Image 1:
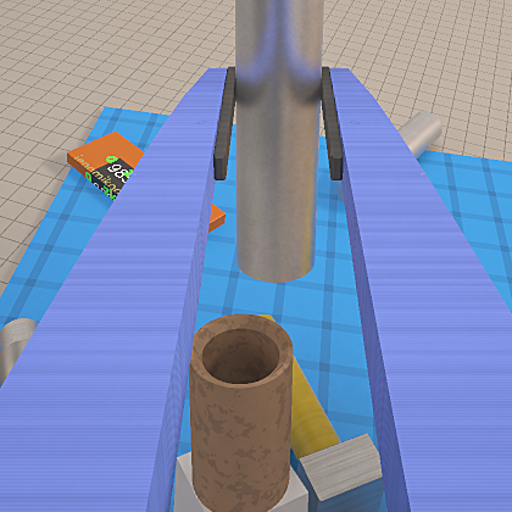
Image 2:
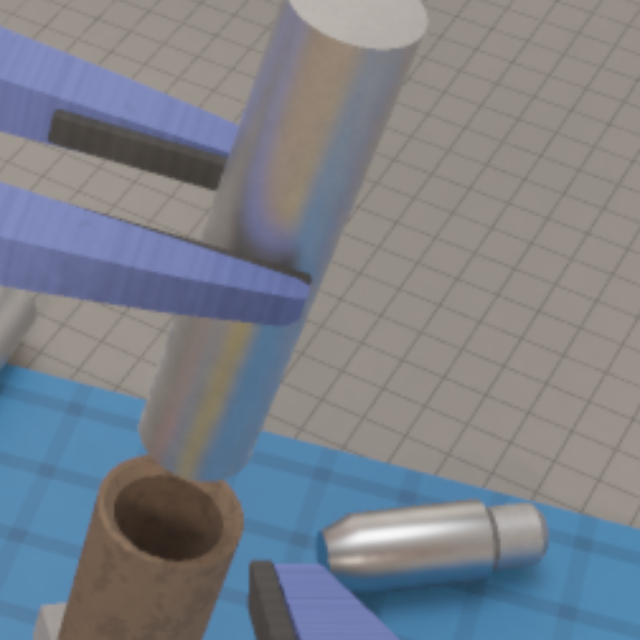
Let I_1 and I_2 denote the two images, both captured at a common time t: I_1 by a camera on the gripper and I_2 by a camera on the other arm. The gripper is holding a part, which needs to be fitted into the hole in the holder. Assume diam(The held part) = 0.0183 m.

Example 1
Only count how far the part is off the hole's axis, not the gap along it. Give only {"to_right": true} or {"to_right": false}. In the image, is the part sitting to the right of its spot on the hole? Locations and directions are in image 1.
{"to_right": true}

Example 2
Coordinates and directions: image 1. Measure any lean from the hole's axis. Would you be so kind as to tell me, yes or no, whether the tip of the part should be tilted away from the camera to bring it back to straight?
Yes

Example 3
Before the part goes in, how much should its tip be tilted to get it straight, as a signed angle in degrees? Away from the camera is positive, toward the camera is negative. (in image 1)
+2°

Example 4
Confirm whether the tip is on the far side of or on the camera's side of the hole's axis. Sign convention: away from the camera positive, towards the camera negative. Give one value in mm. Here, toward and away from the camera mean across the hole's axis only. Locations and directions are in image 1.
-0.3

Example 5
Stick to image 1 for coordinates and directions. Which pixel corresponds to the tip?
(275, 258)

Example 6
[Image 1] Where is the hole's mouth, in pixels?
(240, 348)

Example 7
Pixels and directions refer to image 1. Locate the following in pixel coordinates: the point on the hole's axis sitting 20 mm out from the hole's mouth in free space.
(240, 280)

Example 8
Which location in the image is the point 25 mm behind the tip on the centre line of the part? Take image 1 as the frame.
(277, 161)

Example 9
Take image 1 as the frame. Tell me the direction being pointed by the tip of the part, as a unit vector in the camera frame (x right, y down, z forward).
[-0.01, 0.94, 0.33]

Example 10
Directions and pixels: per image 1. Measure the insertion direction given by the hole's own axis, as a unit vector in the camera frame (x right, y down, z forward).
[-0.02, 0.93, 0.35]

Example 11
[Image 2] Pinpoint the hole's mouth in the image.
(171, 509)

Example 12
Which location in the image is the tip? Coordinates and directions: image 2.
(195, 437)

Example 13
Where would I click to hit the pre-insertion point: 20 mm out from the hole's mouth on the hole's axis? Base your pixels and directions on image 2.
(197, 429)

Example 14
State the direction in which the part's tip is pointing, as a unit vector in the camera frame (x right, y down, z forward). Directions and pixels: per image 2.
[-0.19, 0.63, 0.75]

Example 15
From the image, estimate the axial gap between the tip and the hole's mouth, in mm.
26.2

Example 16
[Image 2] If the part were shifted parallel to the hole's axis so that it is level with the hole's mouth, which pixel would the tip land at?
(160, 543)

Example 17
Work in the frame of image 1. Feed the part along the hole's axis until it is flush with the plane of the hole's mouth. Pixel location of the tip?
(274, 349)

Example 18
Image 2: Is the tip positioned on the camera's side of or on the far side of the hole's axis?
Camera's side

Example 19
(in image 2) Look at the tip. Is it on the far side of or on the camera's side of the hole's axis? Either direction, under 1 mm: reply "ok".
Camera's side
